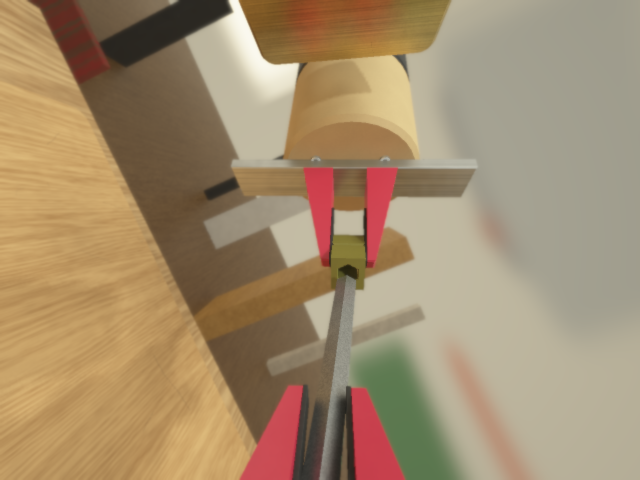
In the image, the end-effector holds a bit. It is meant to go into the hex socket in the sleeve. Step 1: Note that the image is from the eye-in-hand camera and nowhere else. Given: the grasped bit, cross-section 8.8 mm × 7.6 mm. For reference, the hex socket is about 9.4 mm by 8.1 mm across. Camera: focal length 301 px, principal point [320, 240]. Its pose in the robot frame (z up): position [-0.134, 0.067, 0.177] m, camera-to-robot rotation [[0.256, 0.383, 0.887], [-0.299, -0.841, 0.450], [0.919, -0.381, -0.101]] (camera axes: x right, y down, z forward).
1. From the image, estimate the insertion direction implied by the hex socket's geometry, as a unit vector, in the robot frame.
[0.64, 0.75, 0.16]
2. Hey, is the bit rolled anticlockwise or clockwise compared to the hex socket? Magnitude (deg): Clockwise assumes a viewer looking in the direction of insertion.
0°
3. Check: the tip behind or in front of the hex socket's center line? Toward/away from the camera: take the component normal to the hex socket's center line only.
behind
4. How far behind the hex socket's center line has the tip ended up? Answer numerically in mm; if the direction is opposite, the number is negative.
+1.5
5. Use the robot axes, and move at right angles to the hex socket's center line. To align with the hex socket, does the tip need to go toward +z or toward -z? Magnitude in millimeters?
1.0 mm +z
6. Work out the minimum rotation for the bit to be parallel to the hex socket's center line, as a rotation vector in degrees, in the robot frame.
[-3, 2, 1]
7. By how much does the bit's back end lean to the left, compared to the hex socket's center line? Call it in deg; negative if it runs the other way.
+4
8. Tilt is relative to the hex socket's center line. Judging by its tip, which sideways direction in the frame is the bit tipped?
Right
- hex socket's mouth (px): [347, 274]
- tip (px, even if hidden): [346, 283]
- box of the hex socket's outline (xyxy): [338, 265, 357, 283]
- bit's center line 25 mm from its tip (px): [341, 326]
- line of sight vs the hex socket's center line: 33°
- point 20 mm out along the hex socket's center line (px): [347, 305]
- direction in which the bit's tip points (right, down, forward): [0.15, -0.45, 0.88]
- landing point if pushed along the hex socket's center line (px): [346, 277]
